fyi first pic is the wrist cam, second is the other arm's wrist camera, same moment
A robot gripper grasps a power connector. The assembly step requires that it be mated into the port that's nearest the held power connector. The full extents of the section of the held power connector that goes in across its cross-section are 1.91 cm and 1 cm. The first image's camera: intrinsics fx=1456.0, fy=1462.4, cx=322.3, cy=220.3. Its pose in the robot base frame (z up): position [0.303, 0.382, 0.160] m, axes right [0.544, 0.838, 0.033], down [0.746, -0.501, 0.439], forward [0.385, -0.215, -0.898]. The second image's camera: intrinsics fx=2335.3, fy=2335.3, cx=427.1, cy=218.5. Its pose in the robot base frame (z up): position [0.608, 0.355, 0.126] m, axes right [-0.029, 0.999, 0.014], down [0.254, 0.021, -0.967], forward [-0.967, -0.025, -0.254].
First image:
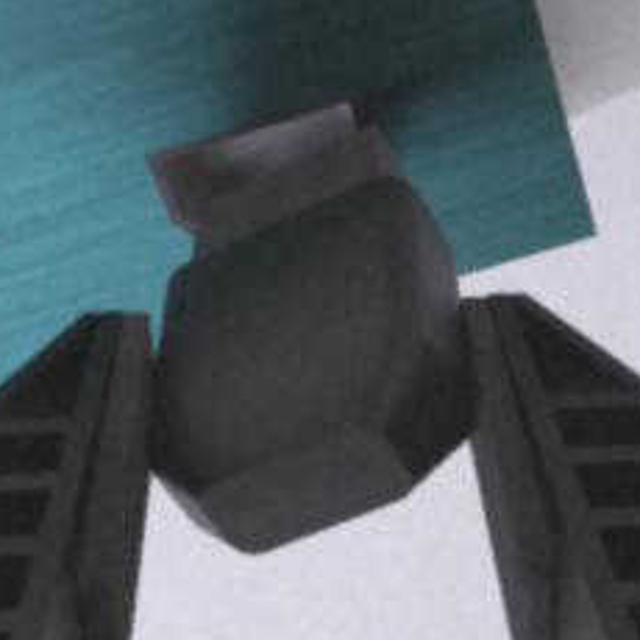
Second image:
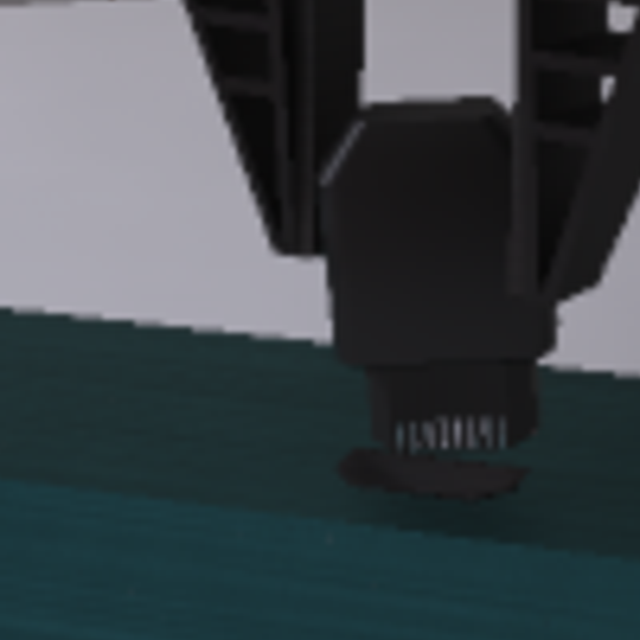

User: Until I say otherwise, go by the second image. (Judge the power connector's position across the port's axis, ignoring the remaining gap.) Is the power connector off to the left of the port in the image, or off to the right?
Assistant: It's off to the right.
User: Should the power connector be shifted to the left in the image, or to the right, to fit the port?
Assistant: It should be shifted to the left.
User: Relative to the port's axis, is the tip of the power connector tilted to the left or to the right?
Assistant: right
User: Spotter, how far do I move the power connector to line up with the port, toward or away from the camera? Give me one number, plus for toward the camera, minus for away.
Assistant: -2.2 mm
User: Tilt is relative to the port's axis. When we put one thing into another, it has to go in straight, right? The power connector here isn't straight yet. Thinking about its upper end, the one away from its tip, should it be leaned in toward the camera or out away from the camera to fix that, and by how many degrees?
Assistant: Out away from the camera, 5 degrees.
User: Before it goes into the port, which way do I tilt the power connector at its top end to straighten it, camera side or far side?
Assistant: Far side
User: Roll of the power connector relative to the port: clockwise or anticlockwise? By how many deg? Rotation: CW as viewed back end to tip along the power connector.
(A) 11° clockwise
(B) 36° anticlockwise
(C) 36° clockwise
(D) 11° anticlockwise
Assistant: D
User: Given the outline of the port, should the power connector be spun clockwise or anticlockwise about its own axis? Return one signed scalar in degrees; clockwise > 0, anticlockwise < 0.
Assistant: 11
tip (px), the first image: (311, 204)
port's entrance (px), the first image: (270, 178)
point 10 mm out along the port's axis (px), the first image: (270, 223)
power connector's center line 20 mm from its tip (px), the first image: (309, 334)
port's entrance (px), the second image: (427, 475)
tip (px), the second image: (456, 433)
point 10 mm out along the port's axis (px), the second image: (428, 394)
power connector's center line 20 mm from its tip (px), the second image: (441, 270)
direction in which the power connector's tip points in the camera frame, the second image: [0.09, 0.94, 0.34]
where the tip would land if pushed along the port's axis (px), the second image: (455, 483)
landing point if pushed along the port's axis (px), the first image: (309, 178)
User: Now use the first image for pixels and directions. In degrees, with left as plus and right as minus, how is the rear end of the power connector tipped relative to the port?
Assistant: +2°
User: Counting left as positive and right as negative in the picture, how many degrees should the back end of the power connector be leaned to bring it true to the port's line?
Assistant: -2°
